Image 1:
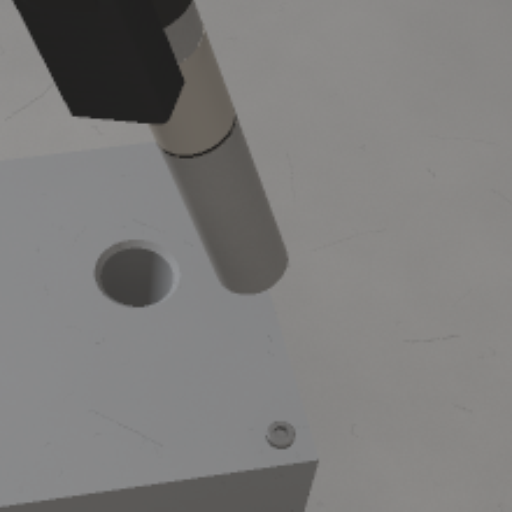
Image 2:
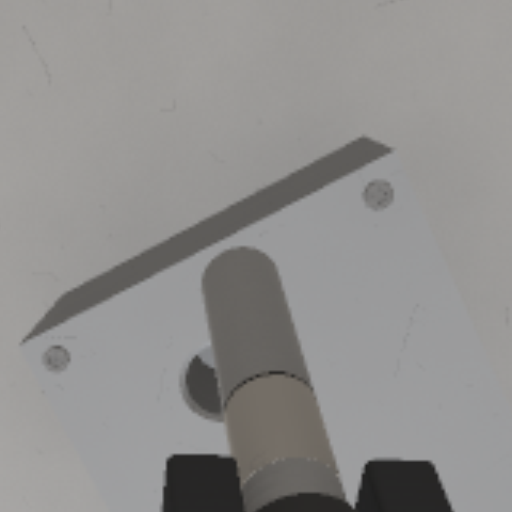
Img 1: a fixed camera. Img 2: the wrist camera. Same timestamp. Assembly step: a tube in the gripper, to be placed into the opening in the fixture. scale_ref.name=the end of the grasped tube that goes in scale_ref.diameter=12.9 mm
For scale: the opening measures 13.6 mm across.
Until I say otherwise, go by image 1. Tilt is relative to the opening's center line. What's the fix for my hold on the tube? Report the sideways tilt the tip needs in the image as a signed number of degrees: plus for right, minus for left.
-19°
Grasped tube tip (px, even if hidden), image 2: (239, 279)
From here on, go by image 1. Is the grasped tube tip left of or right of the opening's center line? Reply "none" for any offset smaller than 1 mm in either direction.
Right
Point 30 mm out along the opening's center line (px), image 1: (144, 167)
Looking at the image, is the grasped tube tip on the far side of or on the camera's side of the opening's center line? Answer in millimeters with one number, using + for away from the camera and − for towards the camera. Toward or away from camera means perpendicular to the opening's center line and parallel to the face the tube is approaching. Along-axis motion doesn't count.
-6.2
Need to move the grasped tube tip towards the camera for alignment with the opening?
No
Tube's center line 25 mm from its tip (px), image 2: (257, 357)
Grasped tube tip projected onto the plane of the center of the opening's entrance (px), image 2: (239, 266)
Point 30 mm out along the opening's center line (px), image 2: (218, 428)
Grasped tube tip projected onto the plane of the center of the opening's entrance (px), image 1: (244, 313)
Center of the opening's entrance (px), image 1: (137, 273)
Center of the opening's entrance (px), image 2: (222, 381)
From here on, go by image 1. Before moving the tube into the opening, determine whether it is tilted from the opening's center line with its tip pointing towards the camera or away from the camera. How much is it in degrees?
4° away
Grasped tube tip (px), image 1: (252, 266)
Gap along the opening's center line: 14.3 mm
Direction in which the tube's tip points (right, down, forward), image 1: [0.31, 0.52, 0.80]
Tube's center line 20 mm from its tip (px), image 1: (225, 199)
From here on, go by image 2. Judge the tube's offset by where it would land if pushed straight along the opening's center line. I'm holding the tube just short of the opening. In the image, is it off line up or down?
up
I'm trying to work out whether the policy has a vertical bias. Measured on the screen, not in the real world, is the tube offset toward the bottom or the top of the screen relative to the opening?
Top
